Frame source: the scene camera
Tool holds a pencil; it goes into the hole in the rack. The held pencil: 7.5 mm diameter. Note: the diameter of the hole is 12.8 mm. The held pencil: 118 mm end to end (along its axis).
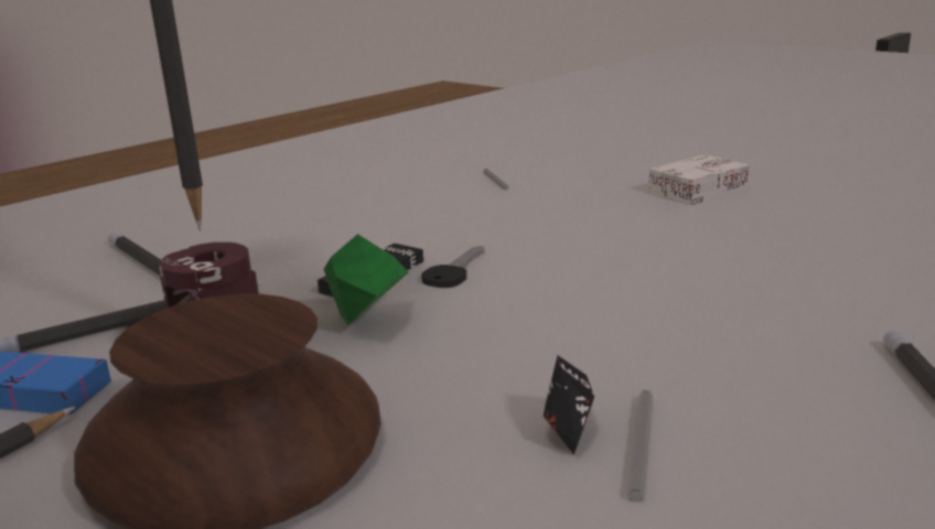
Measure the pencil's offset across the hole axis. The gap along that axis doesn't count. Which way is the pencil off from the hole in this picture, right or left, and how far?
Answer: Left, 1 mm
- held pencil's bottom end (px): (200, 231)
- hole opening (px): (207, 255)
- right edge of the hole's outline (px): (224, 253)
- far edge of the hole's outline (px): (206, 250)
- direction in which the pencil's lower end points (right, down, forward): [0.04, 0.93, 0.38]
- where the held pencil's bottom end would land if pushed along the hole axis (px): (204, 256)
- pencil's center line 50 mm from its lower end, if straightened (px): (178, 101)
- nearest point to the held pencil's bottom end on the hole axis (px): (203, 230)
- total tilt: 0°
